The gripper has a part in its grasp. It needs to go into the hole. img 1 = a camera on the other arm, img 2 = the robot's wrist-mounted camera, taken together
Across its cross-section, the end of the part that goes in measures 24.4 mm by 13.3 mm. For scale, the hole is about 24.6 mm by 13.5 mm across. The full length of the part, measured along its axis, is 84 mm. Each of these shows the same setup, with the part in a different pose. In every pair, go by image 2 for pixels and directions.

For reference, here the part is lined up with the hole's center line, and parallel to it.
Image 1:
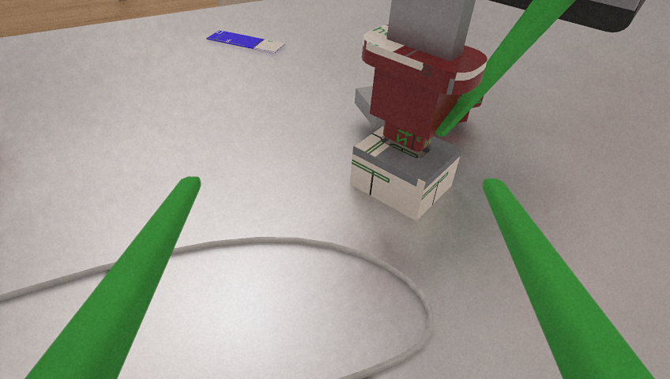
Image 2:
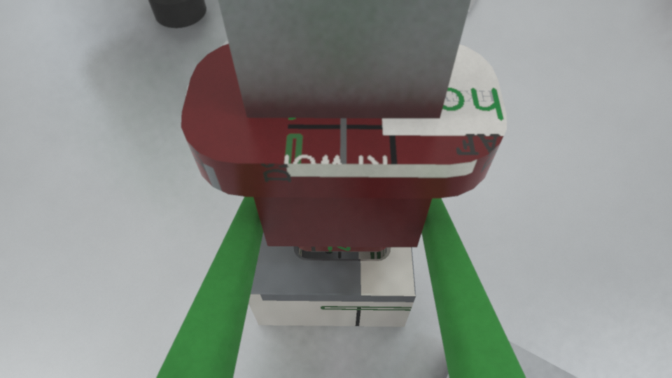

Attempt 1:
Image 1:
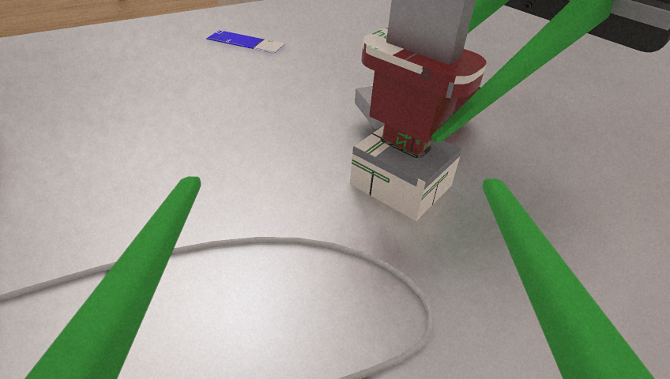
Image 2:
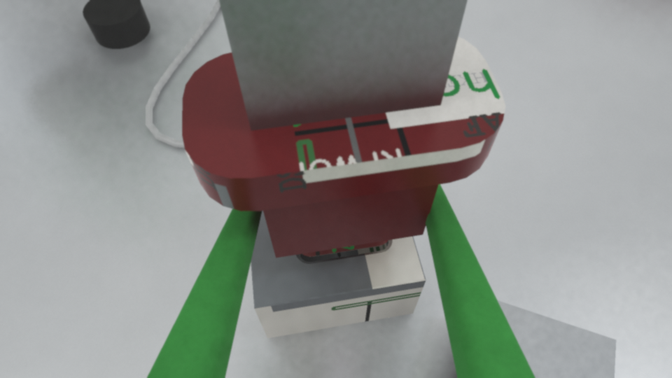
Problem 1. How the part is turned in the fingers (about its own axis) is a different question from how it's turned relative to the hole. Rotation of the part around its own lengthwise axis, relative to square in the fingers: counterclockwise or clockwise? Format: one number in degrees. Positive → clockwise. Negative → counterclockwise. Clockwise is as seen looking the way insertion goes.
-10
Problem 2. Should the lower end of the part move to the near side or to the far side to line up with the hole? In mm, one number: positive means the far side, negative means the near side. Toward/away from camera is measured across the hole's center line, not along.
-0.1
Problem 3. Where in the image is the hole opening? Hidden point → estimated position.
(341, 232)

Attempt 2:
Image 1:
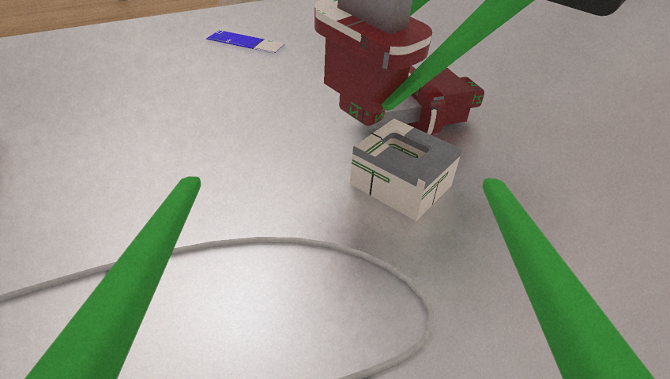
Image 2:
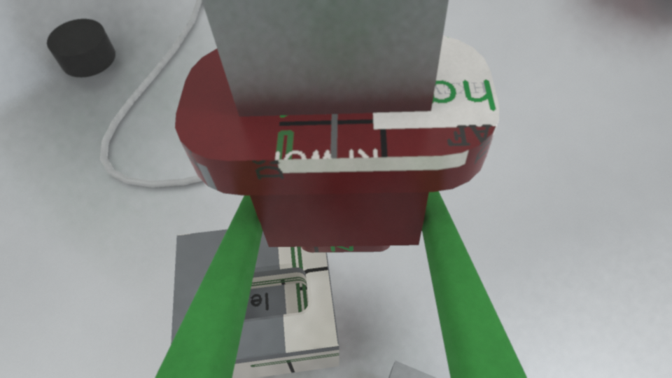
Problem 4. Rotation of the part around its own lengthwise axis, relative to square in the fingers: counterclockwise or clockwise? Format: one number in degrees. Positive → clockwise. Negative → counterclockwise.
0
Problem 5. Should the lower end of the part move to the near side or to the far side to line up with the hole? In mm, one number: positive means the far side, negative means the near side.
-8.2
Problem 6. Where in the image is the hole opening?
(263, 292)
